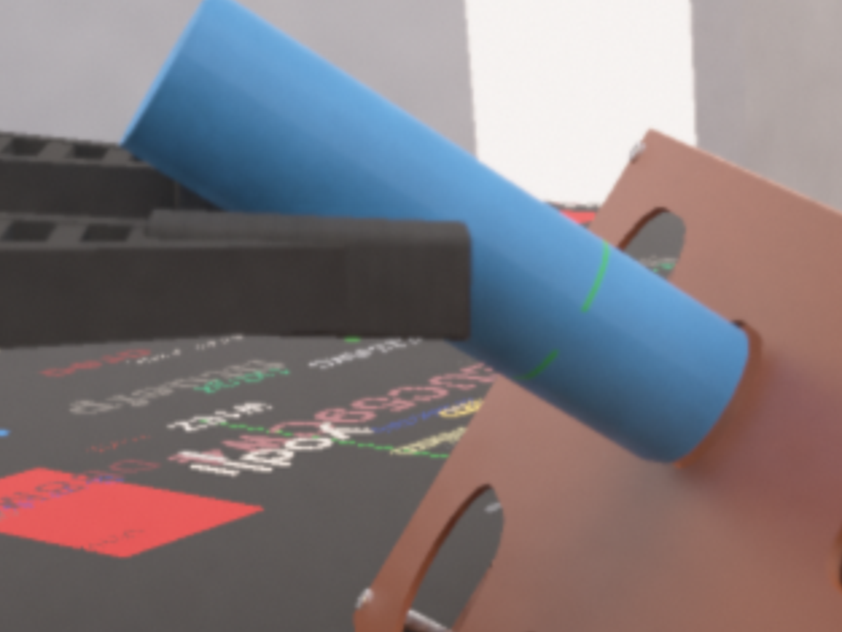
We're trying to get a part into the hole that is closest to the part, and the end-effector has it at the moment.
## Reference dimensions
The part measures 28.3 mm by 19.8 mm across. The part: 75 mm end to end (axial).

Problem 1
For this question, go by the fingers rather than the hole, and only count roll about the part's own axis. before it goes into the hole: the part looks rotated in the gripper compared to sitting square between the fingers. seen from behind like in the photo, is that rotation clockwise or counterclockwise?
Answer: counterclockwise

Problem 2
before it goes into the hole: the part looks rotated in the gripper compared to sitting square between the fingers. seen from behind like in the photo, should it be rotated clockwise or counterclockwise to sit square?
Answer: clockwise

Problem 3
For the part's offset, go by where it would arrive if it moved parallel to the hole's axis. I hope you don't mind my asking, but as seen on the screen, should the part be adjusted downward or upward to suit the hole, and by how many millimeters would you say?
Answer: Upward, 2 mm

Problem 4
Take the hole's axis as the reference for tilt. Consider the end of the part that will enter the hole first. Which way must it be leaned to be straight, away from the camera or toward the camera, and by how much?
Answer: Toward the camera, 2°

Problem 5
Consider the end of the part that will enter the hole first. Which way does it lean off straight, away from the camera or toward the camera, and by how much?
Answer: Away from the camera, 2°

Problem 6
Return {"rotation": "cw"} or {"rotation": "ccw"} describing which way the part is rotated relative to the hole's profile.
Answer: {"rotation": "ccw"}

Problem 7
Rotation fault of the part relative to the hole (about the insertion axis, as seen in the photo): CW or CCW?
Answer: CCW
